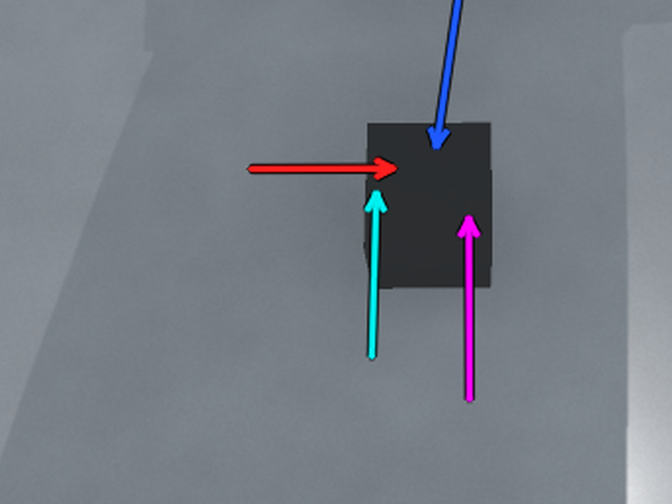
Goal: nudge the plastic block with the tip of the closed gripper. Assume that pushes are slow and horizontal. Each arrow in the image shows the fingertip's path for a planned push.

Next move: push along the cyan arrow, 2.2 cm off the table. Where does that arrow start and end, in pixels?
From (371, 356) to (376, 193)

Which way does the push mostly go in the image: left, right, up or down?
up

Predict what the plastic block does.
It slides, and turns clockwise by about 30° (seen from above).
